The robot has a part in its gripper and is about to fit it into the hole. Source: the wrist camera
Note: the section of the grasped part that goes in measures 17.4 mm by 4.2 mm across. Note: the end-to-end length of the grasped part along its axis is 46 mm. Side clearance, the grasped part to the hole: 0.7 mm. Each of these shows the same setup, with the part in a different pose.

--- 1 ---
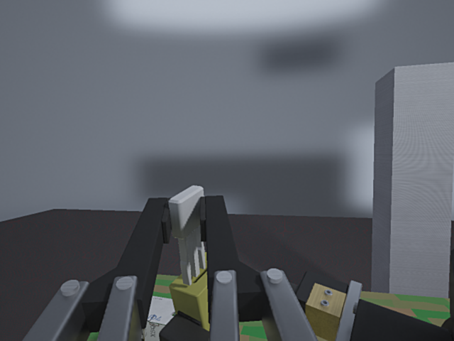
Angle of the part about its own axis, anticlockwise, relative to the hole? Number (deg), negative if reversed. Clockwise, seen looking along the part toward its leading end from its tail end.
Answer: +5.9
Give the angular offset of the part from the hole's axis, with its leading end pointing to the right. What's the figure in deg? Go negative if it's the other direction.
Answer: -5.0
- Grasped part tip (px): (194,275)

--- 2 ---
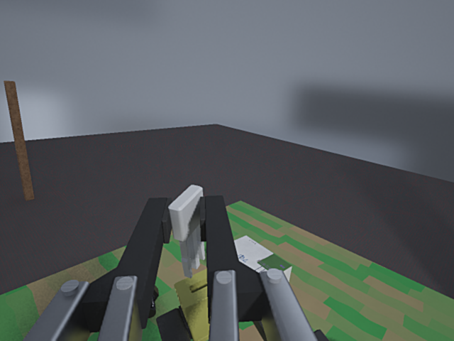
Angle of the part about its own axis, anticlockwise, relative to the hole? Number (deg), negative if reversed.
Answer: +39.9
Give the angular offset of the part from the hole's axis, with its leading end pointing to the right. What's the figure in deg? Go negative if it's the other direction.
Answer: -5.4
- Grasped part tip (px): (195,266)

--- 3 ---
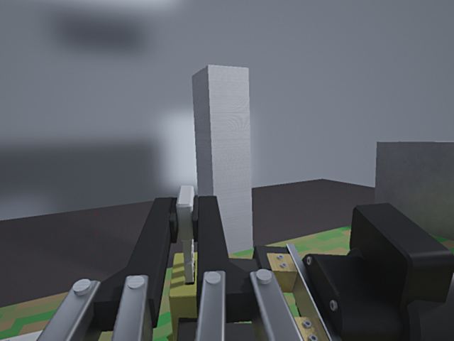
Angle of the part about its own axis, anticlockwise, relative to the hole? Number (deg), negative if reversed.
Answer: 0.0
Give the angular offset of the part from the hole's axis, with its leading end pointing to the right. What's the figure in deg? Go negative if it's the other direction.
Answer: -0.2
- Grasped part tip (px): (189,271)

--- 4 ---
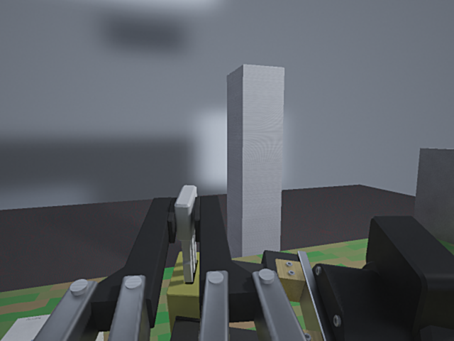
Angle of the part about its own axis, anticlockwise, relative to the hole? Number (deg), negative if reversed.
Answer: 0.0
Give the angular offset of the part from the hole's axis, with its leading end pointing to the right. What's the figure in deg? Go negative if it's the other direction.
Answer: +0.1
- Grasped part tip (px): (190,271)

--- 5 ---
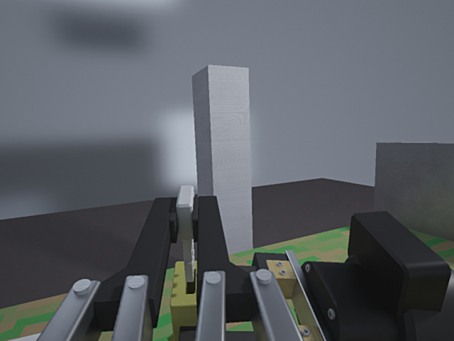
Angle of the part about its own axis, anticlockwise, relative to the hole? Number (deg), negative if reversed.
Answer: 0.0
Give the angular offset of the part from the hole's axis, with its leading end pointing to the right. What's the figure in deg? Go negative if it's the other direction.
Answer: 0.0
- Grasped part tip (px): (190,271)

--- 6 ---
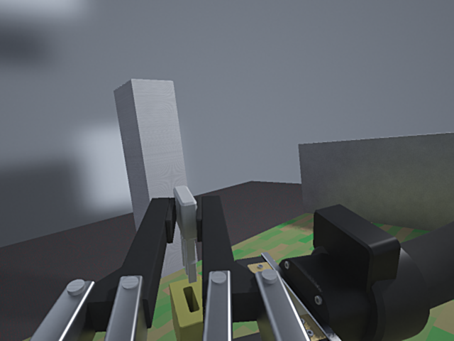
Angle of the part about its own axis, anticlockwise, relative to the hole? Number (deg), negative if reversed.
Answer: 0.0
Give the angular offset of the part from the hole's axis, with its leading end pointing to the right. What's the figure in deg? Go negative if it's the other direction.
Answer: -0.1
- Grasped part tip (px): (189,272)
